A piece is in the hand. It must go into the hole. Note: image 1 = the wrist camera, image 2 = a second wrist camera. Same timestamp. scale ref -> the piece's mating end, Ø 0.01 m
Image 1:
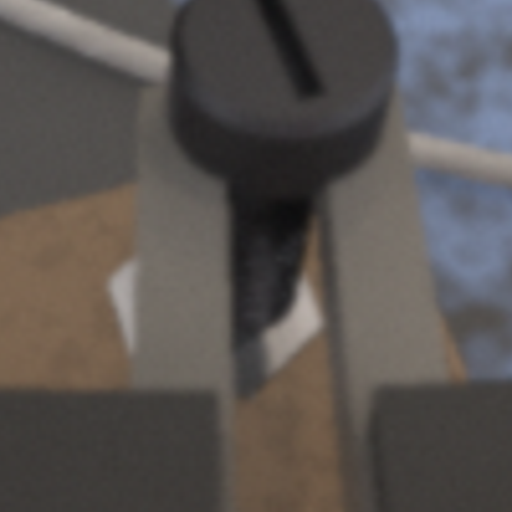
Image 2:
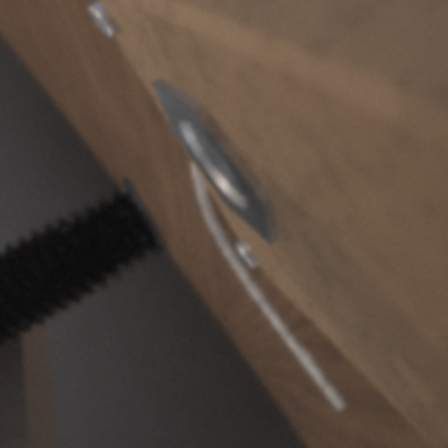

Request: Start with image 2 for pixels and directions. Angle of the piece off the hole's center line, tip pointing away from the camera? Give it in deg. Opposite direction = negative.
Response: -2
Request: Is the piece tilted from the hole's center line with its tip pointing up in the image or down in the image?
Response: down
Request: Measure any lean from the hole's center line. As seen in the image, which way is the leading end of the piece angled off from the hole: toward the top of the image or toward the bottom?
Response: bottom
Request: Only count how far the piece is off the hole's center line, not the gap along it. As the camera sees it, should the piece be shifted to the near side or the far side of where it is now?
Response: the far side
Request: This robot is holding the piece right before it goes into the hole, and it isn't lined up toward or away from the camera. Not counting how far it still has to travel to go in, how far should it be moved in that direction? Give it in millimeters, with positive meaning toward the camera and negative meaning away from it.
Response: -4 mm
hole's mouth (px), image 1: (214, 303)
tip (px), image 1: (249, 293)
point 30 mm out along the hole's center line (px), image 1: (219, 175)
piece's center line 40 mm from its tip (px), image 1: (284, 51)
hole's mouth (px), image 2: (213, 163)
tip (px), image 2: (149, 214)
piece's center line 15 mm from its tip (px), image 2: (27, 282)
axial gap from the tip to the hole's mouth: 10 mm
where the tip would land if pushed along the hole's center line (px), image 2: (219, 160)
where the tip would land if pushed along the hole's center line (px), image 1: (247, 328)
